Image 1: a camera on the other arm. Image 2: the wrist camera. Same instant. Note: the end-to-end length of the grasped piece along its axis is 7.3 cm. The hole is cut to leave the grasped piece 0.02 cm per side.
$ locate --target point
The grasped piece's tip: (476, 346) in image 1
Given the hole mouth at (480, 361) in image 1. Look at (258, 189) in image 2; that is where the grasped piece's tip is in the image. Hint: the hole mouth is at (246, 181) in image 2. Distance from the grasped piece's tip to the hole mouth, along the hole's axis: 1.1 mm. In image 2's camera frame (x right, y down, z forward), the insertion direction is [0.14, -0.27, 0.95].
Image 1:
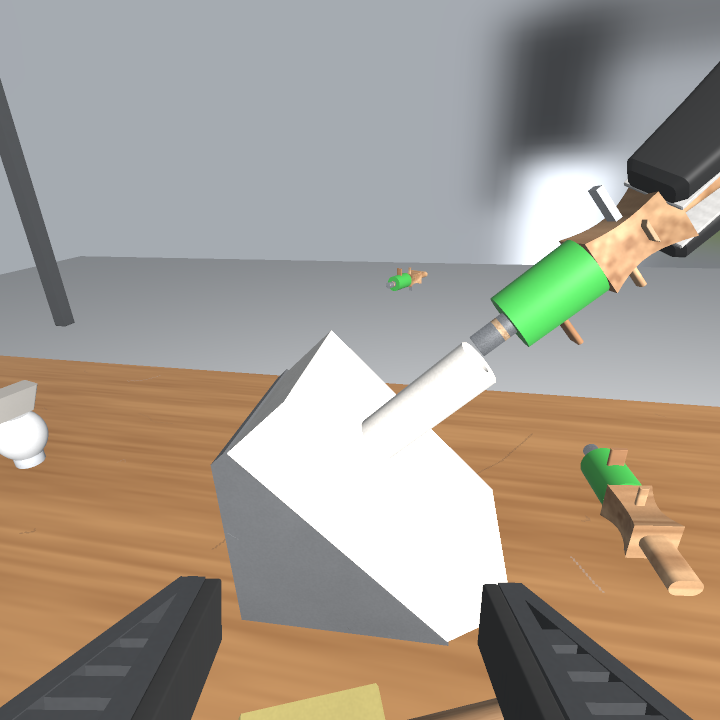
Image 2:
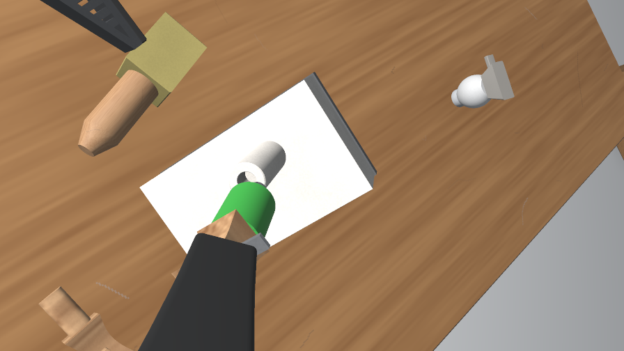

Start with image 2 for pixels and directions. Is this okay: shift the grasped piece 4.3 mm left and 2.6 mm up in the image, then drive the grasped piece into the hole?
Not yet. Swing the grasped piece's rear end 10 degrees up in the image, pivoting on its tip. Then make that move, and slide it straight in.
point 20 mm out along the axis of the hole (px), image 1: (544, 312)
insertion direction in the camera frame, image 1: [-0.70, 0.60, 0.38]
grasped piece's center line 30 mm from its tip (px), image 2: (236, 234)
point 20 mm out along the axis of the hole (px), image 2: (230, 198)
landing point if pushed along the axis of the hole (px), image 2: (258, 188)
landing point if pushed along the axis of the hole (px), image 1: (473, 349)
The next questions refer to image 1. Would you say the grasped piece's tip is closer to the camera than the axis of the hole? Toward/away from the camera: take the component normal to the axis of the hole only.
no
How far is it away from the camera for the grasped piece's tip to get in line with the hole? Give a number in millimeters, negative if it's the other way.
-3.5
